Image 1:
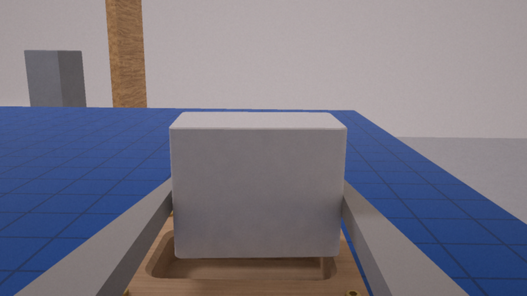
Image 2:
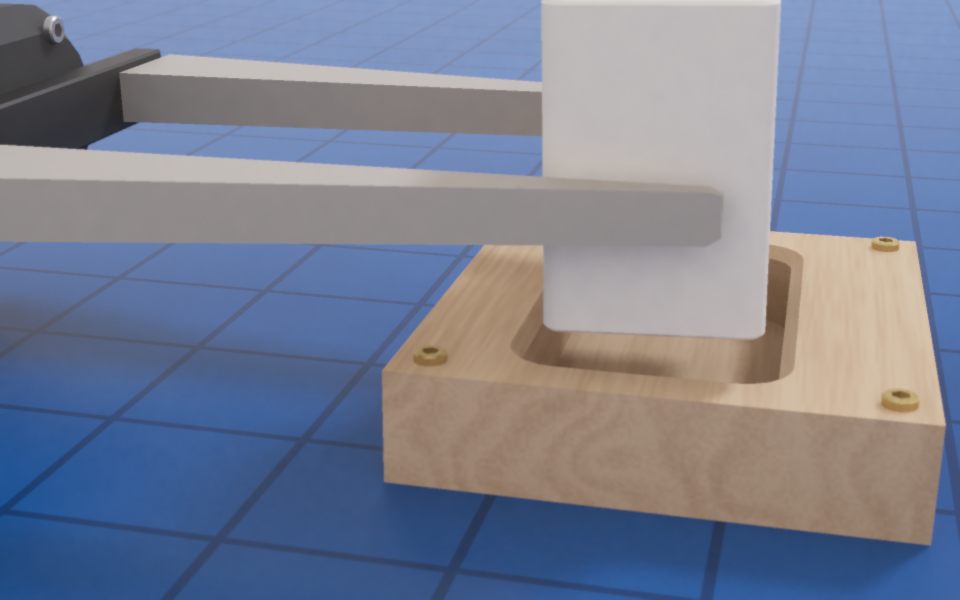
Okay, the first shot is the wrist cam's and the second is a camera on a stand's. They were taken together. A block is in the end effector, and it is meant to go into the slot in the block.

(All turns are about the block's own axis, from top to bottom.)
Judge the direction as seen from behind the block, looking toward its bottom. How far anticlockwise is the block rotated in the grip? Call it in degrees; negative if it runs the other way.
+4
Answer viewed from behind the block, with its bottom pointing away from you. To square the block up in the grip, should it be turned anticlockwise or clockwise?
clockwise
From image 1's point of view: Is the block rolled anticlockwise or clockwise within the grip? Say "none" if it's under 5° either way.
none
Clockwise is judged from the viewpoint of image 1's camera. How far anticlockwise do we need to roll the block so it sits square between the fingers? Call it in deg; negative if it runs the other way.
-4
